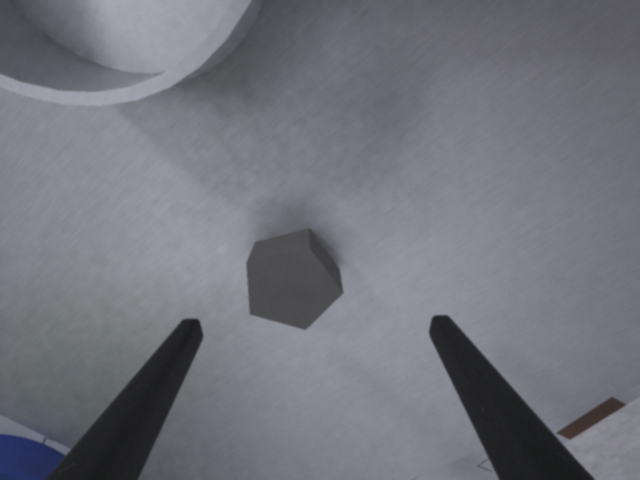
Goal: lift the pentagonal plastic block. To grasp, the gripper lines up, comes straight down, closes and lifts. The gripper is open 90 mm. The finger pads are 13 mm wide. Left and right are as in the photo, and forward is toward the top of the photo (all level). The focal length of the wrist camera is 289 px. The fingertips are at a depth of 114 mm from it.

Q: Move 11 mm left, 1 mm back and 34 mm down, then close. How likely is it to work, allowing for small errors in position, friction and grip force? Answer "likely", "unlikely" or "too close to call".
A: likely
